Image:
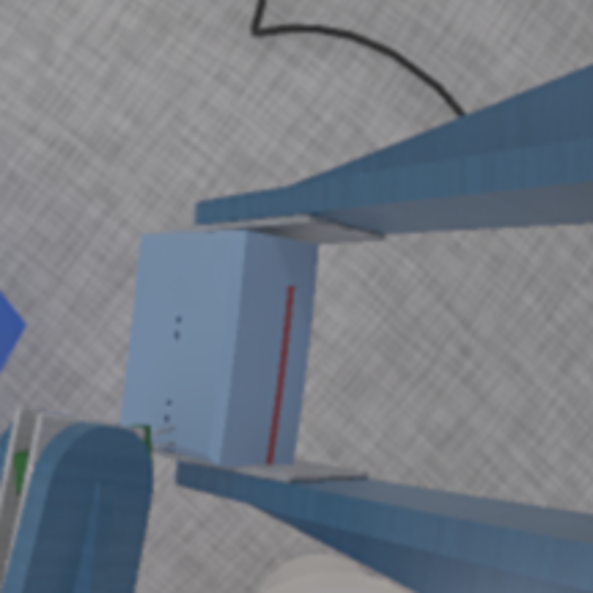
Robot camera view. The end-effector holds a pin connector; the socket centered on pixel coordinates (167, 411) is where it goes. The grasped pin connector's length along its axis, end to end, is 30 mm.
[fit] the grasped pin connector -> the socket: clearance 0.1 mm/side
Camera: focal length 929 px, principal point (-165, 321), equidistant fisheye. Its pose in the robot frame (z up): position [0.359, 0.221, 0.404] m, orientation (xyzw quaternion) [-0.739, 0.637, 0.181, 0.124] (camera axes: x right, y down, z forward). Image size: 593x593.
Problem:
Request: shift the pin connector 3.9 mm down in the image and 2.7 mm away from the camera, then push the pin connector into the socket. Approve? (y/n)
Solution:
No. That move goes the wrong way. Swing the pin connector's rear end 12 degrees up in the image and 7 degrees away from the camera, pivoting on its tip. Roll it 6 degrees clockwise, as seen from its rear end. Move the pin connector 3.9 mm up in the image and 2.7 mm away from the camera. Then guide it straight in.
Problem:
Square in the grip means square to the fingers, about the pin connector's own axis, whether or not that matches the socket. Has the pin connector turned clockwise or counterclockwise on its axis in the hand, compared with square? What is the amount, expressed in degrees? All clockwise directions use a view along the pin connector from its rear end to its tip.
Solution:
Can't tell exactly from this view: probably between 10 degrees clockwise and 39 degrees counterclockwise. I'd look again from closer, or from another side.
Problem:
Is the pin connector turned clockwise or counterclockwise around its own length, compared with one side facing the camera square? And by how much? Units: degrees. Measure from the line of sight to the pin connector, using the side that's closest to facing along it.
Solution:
Hard to tell from this view: probably between 29 degrees clockwise and 20 degrees counterclockwise. A closer look or another angle would help.
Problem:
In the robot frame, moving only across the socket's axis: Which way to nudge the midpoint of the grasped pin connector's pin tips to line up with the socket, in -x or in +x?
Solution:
+x
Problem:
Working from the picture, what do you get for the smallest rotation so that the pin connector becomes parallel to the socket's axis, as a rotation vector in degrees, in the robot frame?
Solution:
[-10, 7, -8]
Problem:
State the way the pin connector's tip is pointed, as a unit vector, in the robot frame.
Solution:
[0.18, -0.63, -0.76]
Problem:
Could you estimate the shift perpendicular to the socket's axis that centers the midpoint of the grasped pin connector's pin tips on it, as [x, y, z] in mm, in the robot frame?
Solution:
[3.3, 2.3, -2.6]
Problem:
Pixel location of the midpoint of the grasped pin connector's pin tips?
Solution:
(173, 435)
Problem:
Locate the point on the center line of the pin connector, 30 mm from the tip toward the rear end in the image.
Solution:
(21, 474)
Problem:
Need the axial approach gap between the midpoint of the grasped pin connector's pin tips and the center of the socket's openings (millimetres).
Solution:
0.5 mm
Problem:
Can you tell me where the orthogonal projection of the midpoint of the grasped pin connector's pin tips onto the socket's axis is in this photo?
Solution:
(164, 410)
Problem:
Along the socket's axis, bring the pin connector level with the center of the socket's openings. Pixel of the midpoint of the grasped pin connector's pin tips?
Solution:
(175, 435)
